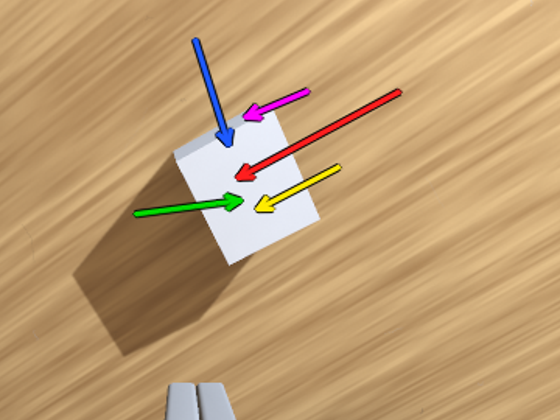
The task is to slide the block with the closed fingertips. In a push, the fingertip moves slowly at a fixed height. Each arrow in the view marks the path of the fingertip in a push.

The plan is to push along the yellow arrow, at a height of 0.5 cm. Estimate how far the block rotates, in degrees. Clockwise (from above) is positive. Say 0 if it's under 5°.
47
